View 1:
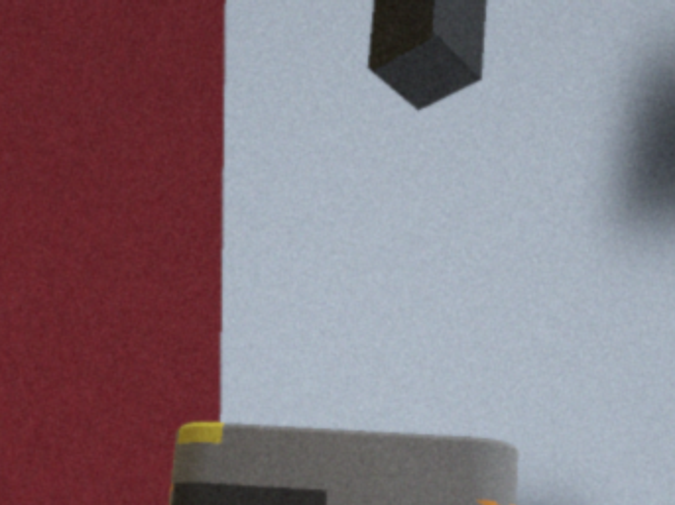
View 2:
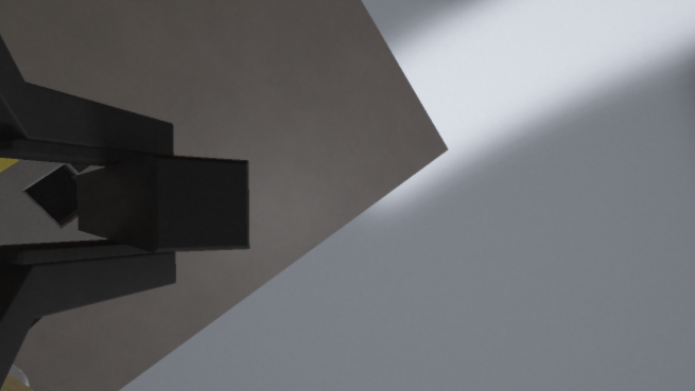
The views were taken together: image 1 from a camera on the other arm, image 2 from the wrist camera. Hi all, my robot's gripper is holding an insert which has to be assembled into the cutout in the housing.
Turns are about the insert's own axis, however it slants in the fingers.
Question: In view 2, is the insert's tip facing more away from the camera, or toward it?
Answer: Away
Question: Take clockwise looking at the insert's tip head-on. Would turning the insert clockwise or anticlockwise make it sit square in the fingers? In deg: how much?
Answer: 0 degrees
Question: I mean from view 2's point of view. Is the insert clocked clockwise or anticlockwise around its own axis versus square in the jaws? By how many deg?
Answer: 0 degrees
